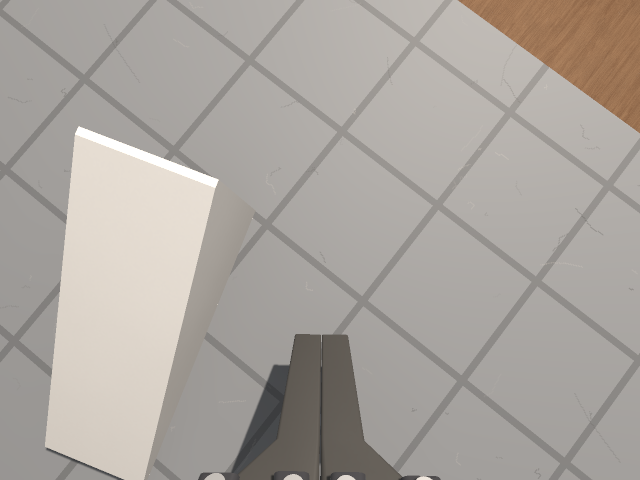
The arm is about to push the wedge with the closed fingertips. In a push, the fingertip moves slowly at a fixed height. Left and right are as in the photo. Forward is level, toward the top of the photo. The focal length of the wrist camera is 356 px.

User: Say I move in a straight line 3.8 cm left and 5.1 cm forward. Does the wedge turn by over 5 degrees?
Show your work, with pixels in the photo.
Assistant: The push goes from [321, 360] to [201, 197].
In the photo, it goes mostly up.
The center of mass is at [150, 287]. Projected to the push's height, it's at [159, 286].
The push's line passes right of the center of mass.
Pushing up, right of the center of mass, turns it counterclockwise.
Answer: Yes.
